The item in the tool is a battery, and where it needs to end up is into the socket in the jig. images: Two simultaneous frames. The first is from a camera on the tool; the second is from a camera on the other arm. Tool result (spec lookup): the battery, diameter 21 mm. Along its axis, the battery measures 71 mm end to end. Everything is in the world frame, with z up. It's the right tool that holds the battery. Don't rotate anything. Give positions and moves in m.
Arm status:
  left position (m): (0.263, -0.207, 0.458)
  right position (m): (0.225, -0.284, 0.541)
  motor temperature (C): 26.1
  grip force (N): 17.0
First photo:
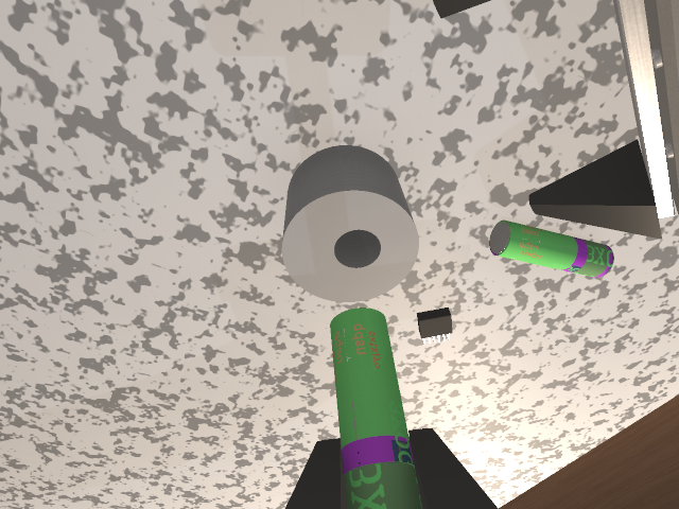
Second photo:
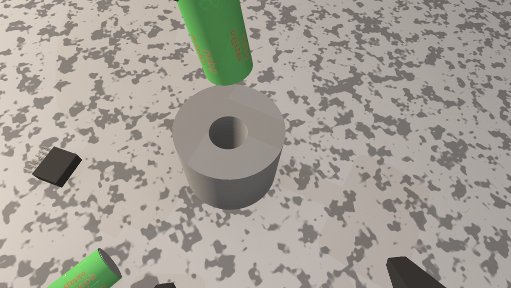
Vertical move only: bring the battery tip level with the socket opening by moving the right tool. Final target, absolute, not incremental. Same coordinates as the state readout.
(0.225, -0.284, 0.495)
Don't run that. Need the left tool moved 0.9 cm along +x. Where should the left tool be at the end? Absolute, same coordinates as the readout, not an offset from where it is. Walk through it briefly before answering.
Now at (0.263, -0.207, 0.458)
Move by (0.009, 0.000, 0.000)
x: 0.263 + 0.009 = 0.272
y: -0.207 + 0.000 = -0.207
z: 0.458 + 0.000 = 0.458
Final answer: (0.272, -0.207, 0.458)
